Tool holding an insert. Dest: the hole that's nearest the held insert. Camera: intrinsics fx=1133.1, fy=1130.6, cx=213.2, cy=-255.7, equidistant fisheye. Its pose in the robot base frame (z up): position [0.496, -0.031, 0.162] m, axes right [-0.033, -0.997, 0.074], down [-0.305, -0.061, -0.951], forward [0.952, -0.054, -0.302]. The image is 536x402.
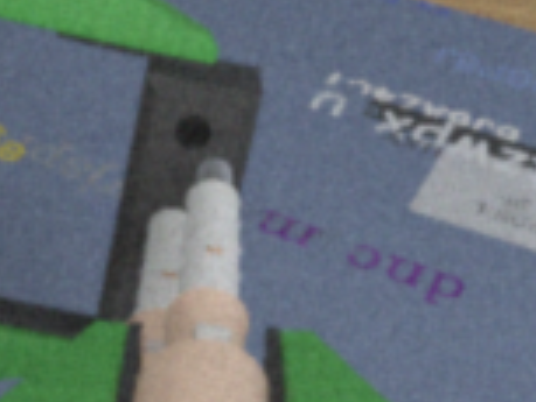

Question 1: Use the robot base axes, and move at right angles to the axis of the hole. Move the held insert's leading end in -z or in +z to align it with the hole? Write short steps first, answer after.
Move right ≈ -3.2 mm, along [-0.06, -1.00, 0.02]
Move away from the camera ≈ -4.1 mm, along [-0.30, 0.00, -0.95]
z: -3.2 × 0.02 + -4.1 × -0.95 = 3.8 mm
Answer: +z

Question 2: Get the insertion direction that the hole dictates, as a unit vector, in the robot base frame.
[0.95, -0.07, -0.30]

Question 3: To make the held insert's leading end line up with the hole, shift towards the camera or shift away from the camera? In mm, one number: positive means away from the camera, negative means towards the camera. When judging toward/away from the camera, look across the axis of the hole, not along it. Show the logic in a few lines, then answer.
Tip at (214, 173), hole at (193, 132)
Gap along the axis ≈ 4.9 mm
Pushed straight in, it lands at (214, 160)
Its miss has a component of 26.8 px away from the camera
Scale that way ≈ 6.5 px/mm
Offset = 26.8 / 6.5 = 4.1 mm
Answer: -4.1

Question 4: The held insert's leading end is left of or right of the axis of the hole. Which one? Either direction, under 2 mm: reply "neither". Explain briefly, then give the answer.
Tip at (214, 173), hole at (193, 132)
Gap along the axis ≈ 4.9 mm
Pushed straight in, it lands at (214, 160)
Its miss has a component of 23.0 px right
Scale that way ≈ 7.11 px/mm
Offset = 23.0 / 7.11 = 3.2 mm
Answer: Right

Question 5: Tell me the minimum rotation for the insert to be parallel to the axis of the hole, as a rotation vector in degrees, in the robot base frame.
[0, 0, 0]

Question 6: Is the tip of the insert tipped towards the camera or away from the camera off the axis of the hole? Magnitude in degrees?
0 deg
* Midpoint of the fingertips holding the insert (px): (203, 353)
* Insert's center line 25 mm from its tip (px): (210, 249)
